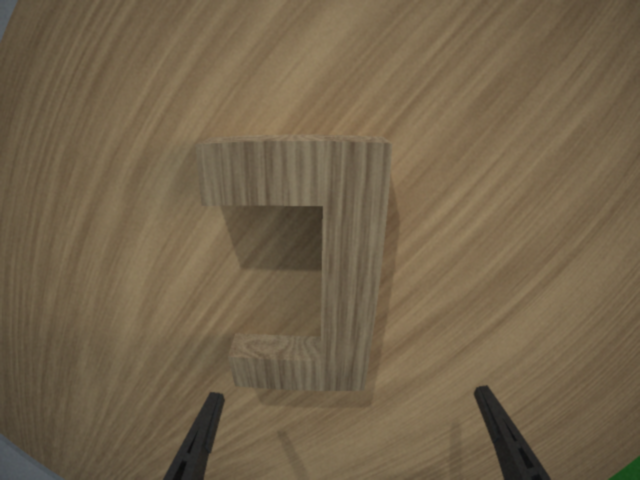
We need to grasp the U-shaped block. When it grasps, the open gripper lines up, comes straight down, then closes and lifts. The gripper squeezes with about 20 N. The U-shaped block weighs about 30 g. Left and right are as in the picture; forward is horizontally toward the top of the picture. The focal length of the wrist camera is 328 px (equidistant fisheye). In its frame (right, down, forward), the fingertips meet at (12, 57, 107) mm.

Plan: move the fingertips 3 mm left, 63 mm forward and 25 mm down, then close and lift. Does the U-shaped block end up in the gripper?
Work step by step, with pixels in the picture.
Open fingertips: (206, 208) and (485, 208)
Their height above the table: 9 mm
Way in: clear.
The fingers overlap it by 6 mm from their tips.
Width at the pads: 18 mm
Once gripped, the pads press on it head-on.
Weight: about 30 g
Center of mass: (315, 283), 33 mm horizontally from the middle of where it's gripped
The pads can hold that.
Answer: Yes

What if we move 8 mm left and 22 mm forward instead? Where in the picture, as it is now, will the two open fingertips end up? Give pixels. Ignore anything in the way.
(189, 353) and (471, 352)
